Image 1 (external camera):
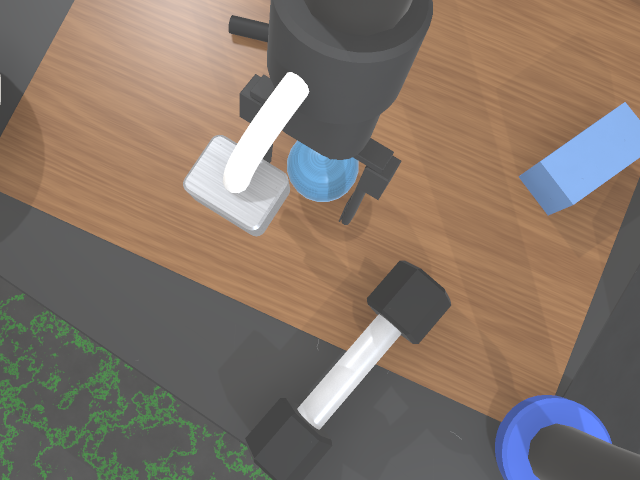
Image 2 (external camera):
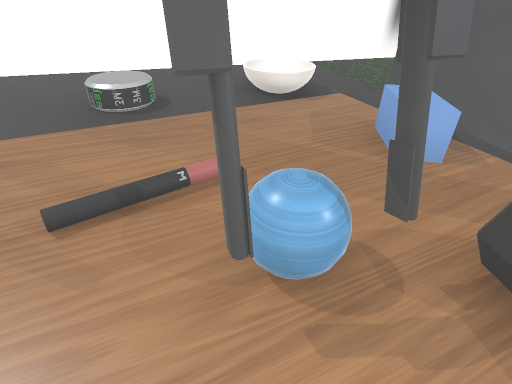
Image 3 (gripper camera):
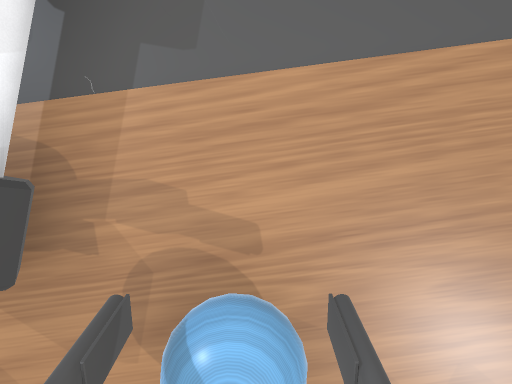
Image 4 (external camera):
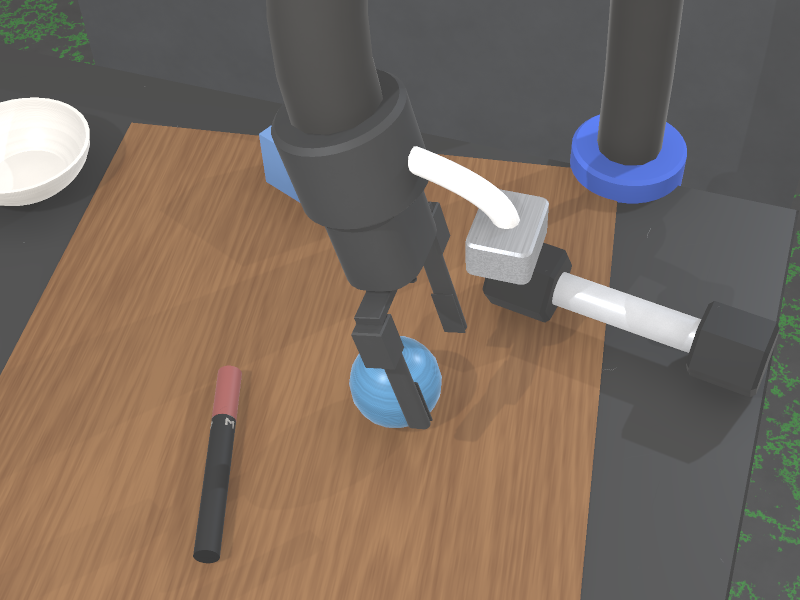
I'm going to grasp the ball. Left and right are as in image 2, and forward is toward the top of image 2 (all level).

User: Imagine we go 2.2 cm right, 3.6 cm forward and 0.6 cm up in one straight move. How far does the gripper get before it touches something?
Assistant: About 1.9 cm
